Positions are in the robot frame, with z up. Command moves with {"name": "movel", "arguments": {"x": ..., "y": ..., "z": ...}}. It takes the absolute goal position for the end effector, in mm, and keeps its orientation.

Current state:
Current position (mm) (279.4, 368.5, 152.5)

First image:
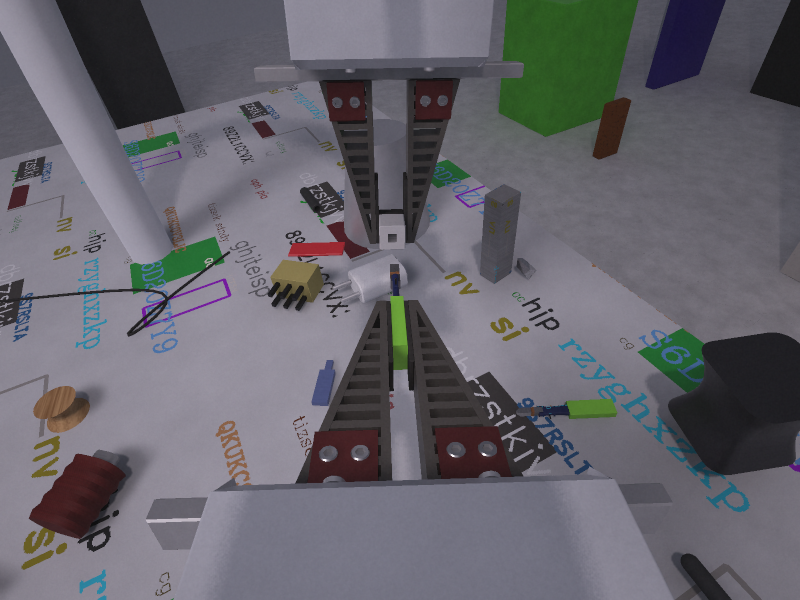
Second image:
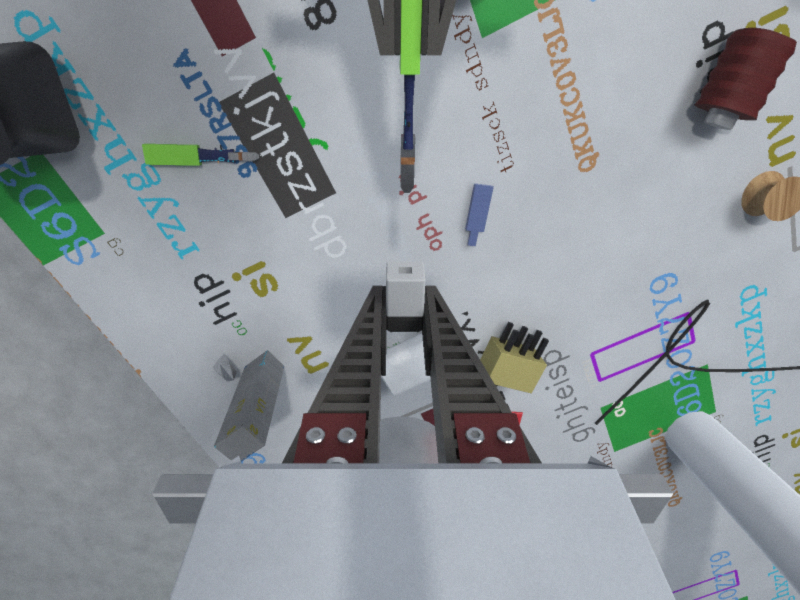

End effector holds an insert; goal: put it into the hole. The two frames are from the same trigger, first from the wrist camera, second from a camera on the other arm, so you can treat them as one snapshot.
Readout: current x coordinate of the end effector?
279.4 mm
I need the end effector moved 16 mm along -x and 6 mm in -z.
{"name": "movel", "arguments": {"x": 263.4, "y": 368.5, "z": 146.5}}
